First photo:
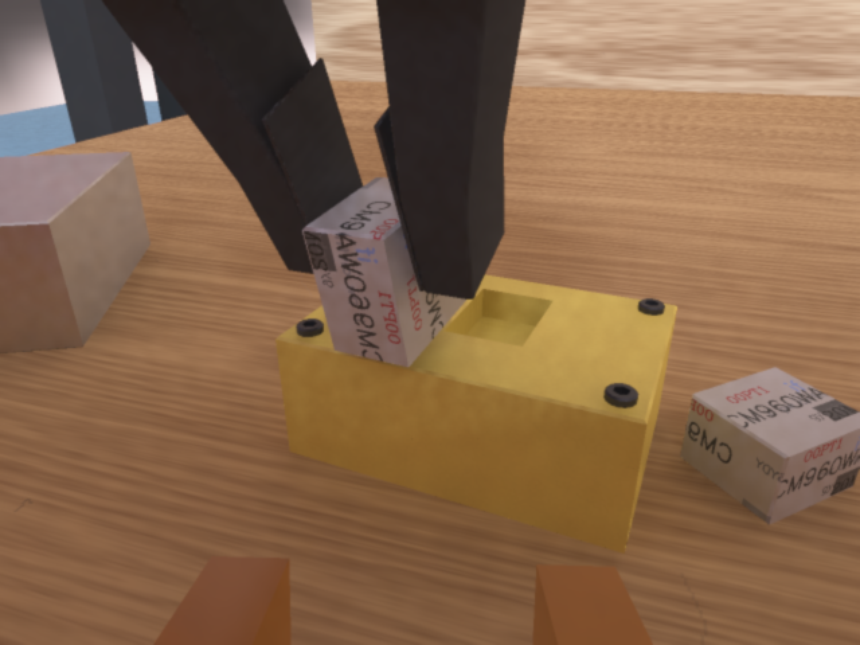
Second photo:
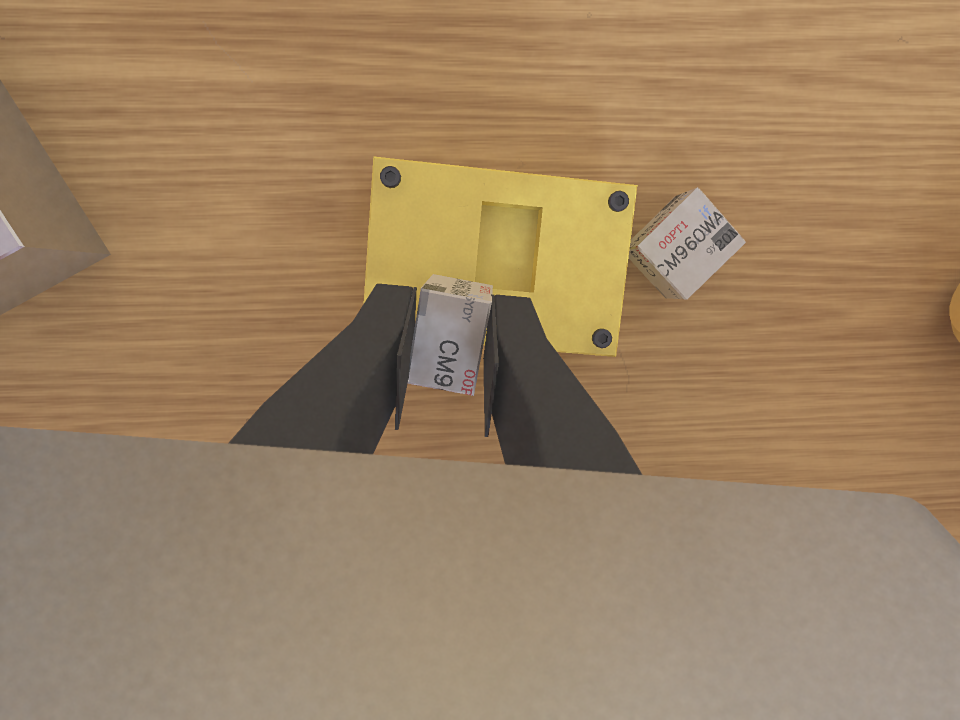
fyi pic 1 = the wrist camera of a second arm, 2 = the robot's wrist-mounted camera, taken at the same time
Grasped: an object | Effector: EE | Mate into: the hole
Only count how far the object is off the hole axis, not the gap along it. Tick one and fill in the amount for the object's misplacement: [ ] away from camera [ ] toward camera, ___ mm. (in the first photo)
Toward camera, 16.0 mm
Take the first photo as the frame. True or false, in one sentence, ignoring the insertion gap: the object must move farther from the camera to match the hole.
True, it must move farther from the camera.
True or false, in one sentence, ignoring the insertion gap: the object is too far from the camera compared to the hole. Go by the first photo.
False, it is not too far from the camera.
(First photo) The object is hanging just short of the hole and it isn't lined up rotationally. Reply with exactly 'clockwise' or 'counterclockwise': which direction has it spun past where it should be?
clockwise
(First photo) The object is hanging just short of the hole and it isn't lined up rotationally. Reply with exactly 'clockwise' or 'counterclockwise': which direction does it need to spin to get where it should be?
counterclockwise
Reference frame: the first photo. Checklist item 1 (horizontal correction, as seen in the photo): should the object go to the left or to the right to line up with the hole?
Right
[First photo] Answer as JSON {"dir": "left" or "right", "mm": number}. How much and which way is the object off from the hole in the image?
{"dir": "left", "mm": 21.4}
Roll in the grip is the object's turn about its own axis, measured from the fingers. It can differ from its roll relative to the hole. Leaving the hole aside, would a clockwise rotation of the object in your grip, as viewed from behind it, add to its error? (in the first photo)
Yes
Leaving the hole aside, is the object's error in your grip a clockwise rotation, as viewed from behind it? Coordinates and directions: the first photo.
Yes
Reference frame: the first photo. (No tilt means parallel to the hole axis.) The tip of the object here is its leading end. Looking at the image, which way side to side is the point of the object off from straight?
Right
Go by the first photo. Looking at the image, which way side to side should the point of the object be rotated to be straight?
Left
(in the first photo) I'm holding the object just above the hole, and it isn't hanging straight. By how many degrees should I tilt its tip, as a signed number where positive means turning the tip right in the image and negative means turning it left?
-7°
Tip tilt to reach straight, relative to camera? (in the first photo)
7° toward the camera.
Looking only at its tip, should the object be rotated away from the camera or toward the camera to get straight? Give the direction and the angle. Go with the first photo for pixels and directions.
Toward the camera, 7°
